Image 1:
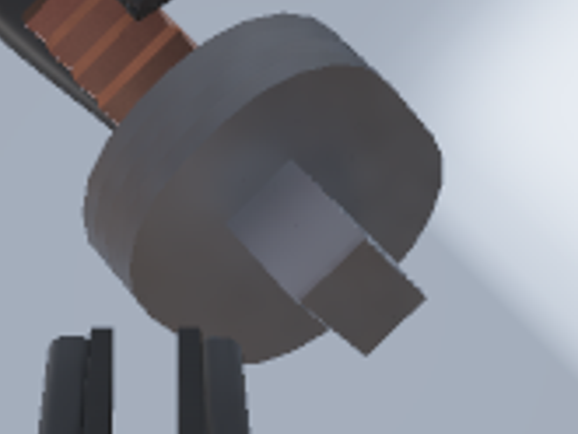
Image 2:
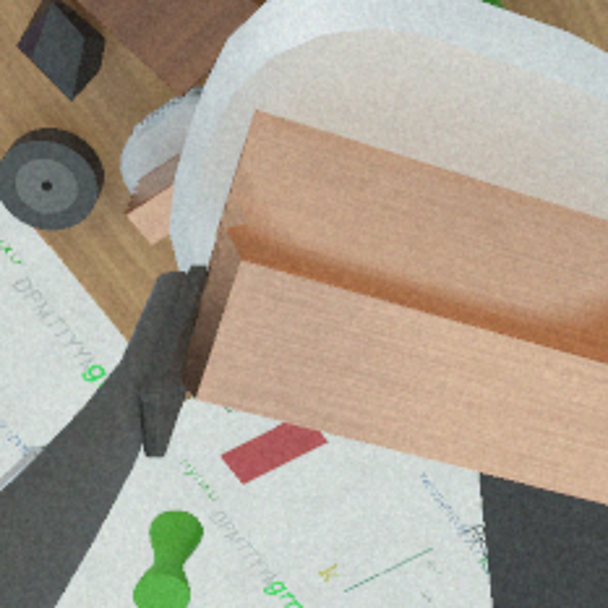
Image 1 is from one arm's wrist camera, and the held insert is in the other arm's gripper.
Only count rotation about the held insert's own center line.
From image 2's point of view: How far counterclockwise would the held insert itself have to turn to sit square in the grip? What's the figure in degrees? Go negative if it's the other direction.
19

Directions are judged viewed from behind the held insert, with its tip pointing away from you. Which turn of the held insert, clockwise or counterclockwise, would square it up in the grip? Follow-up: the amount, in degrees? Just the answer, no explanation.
19° counterclockwise

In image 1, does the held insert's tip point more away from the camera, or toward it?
Toward
